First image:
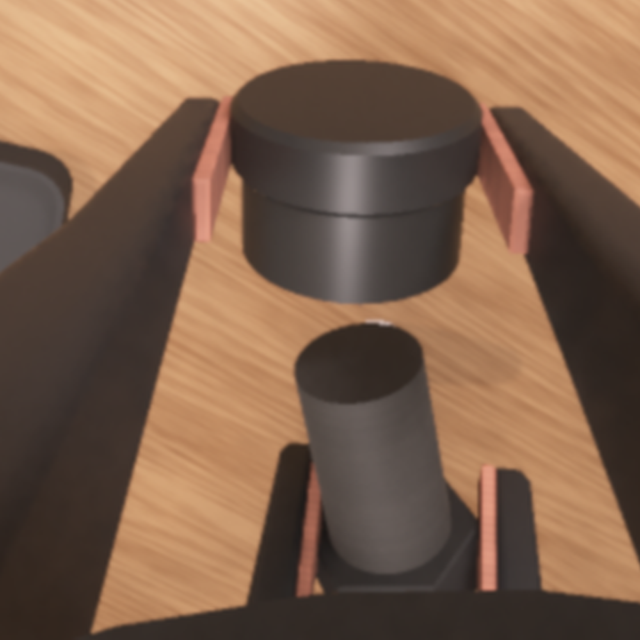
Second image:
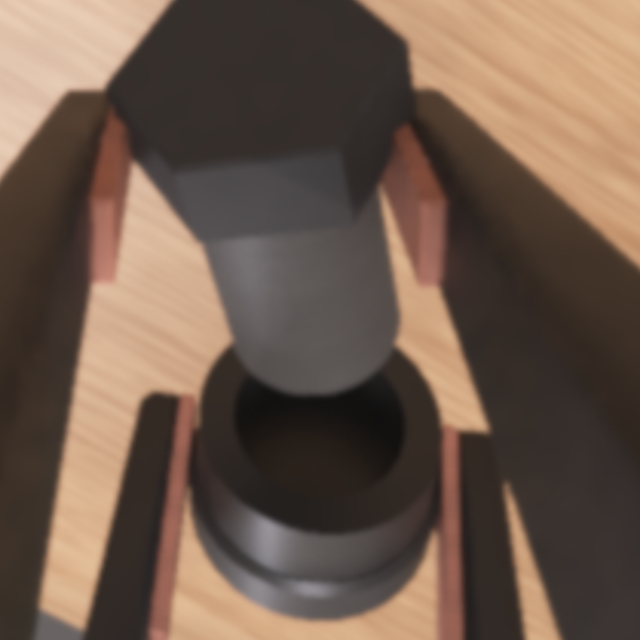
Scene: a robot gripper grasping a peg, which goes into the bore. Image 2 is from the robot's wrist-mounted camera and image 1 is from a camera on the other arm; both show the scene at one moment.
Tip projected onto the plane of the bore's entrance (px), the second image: [304, 411]
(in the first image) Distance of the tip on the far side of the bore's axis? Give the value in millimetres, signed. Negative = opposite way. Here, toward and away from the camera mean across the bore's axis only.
0.7
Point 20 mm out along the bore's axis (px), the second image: [328, 332]
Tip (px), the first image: [357, 360]
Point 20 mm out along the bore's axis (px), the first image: [346, 353]
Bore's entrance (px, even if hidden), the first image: [350, 243]
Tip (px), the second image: [314, 319]
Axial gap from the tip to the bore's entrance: 21.8 mm
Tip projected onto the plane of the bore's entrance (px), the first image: [362, 241]
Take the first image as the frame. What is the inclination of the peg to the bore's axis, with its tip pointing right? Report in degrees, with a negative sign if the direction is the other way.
-11
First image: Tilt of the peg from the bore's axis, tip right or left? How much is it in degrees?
11° left
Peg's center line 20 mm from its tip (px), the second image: [289, 217]
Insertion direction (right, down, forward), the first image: [0.00, -0.94, -0.35]
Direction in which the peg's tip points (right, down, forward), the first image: [-0.19, -0.93, -0.32]
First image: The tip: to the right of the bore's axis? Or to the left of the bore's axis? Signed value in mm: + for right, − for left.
1.9
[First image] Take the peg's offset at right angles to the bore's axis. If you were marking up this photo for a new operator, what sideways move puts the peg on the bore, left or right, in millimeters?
Left, 1.9 mm
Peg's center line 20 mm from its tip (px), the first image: [377, 459]
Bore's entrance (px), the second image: [318, 417]
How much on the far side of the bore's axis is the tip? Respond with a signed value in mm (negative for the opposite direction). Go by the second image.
0.5
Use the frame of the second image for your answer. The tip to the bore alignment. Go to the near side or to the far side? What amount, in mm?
0.5 mm to the near side
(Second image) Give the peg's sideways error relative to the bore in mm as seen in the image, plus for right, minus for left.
-2.0 mm
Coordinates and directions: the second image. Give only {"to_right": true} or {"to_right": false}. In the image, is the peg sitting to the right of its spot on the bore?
{"to_right": false}
